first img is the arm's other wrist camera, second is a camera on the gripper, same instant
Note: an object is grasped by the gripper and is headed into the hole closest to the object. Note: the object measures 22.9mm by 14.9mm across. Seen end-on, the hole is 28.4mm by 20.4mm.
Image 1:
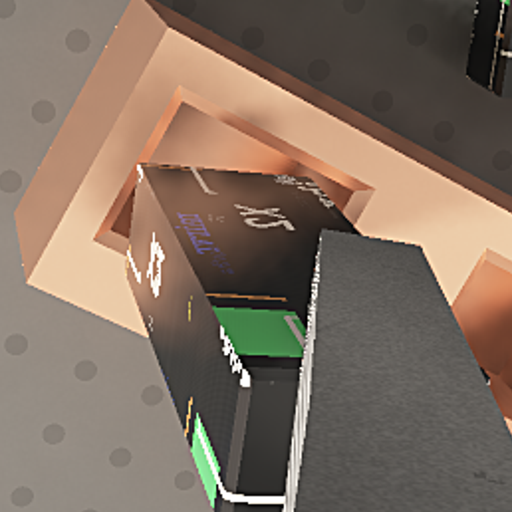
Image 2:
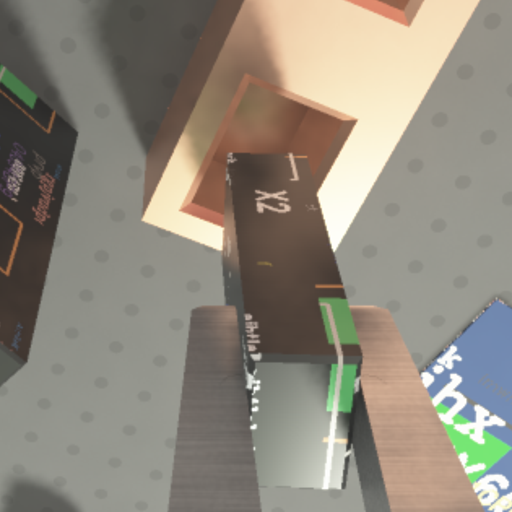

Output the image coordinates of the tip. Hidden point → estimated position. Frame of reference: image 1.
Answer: (217, 222)

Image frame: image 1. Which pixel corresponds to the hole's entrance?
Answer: (237, 214)

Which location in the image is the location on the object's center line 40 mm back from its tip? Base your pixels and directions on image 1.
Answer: (285, 335)

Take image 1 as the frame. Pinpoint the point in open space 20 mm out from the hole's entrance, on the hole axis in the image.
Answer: (268, 260)

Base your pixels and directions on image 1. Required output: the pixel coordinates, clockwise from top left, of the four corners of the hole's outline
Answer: (184, 104), (358, 194), (286, 317), (111, 234)

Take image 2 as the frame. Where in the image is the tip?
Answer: (262, 205)

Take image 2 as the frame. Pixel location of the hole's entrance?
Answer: (266, 166)

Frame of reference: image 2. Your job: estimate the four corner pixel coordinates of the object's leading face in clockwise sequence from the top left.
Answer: (231, 155), (301, 156), (292, 253), (225, 252)

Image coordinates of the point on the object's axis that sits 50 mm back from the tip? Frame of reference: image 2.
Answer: (286, 351)

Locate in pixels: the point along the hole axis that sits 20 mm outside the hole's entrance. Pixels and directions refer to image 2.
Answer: (274, 210)

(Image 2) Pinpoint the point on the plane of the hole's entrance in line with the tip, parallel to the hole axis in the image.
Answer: (259, 186)

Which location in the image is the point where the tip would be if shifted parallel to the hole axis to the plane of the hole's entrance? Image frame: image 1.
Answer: (205, 204)

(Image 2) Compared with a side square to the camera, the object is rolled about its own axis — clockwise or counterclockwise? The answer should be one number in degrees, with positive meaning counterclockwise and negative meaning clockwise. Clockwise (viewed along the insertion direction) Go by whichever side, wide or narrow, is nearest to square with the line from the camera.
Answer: -12.0

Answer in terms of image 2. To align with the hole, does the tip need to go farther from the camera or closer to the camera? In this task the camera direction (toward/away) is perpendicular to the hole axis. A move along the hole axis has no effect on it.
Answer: Closer

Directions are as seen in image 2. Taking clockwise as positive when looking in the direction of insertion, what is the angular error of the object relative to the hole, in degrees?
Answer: -21.9°

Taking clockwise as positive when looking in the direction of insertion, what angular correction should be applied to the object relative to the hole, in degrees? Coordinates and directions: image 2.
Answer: 21.9°

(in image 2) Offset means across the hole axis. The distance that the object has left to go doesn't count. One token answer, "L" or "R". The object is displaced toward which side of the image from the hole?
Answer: L
